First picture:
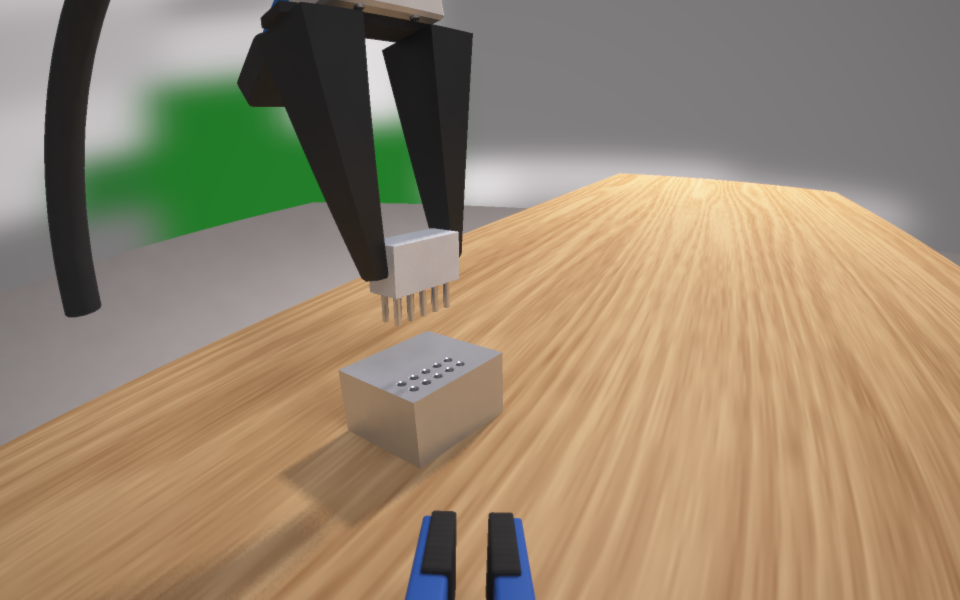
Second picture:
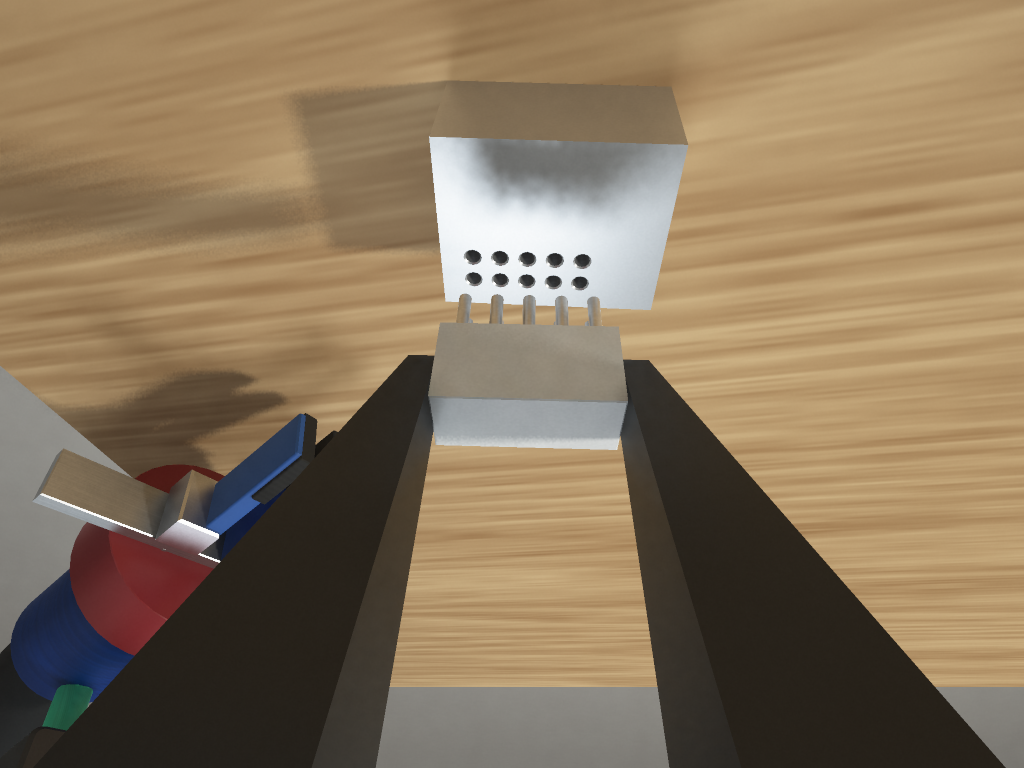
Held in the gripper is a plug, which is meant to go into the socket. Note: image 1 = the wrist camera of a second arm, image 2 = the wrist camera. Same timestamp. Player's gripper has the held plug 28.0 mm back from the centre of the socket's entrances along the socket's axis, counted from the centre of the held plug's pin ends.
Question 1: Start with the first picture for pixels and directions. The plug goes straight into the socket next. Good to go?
No. Move the plug 5 mm to the right and 7 mm nearer to the camera. Then guide it straight in.

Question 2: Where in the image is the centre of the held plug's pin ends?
(417,313)

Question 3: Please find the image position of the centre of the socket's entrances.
(431,373)

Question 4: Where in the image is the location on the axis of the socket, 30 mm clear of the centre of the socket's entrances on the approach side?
(427,314)

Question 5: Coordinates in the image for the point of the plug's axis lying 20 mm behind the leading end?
(415,272)

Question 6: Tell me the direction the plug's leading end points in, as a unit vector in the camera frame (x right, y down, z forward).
[0.00, 0.95, 0.30]

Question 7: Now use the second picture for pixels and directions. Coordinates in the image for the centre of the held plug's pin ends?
(529,311)

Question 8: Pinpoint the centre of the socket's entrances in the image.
(527,270)

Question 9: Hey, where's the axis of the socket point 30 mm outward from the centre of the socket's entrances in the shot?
(522,340)

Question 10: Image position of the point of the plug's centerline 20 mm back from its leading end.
(527,369)

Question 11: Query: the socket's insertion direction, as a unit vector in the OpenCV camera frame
[0.06, -0.74, 0.67]

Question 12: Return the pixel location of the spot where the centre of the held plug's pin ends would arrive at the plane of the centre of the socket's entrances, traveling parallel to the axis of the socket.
(532,247)

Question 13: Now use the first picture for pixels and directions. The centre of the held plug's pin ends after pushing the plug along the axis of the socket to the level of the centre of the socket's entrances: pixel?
(421,368)

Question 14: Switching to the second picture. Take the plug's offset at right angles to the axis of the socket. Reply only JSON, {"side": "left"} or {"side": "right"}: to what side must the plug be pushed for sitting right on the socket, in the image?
{"side": "left"}

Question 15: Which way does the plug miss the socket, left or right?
right
